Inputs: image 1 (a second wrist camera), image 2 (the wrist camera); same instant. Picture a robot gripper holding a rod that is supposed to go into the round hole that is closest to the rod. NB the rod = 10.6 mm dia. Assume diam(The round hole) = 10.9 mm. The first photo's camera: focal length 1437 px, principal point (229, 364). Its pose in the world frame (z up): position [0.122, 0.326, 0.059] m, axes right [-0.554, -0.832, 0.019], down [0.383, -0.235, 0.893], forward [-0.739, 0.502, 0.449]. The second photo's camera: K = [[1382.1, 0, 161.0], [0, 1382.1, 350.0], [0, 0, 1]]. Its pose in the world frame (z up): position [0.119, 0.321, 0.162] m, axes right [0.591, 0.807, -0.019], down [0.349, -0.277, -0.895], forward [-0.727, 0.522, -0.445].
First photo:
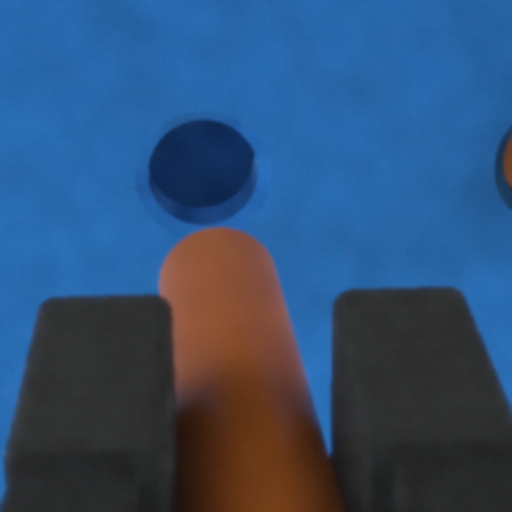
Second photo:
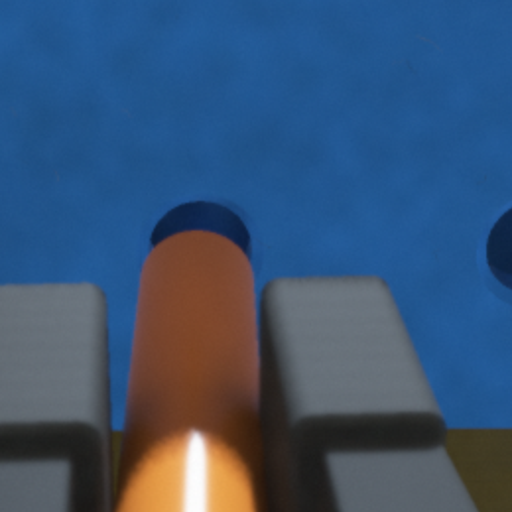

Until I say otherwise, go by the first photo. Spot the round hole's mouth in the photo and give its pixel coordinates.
(203, 177)
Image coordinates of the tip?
(217, 281)
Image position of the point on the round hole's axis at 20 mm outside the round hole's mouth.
(215, 254)
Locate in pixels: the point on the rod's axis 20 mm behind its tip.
(236, 381)
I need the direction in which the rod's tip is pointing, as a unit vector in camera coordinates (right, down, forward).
[-0.08, -0.44, 0.90]
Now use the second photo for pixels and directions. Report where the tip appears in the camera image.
(197, 281)
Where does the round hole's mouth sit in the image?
(200, 254)
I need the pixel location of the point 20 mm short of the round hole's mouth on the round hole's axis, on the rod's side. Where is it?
(200, 337)
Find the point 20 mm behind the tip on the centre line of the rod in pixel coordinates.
(194, 383)
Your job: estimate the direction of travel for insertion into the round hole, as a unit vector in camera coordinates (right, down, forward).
[0.02, -0.45, 0.89]
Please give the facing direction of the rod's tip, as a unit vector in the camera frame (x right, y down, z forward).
[0.03, -0.46, 0.89]
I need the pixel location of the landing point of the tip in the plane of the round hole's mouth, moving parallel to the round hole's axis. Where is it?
(197, 217)
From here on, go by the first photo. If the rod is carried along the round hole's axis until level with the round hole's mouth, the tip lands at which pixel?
(207, 216)
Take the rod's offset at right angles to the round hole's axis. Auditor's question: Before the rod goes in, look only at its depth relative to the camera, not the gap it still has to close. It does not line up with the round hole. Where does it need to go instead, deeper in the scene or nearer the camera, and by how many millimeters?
Nearer the camera, 4.1 mm
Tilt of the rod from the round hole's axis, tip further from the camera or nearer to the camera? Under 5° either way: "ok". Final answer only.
ok
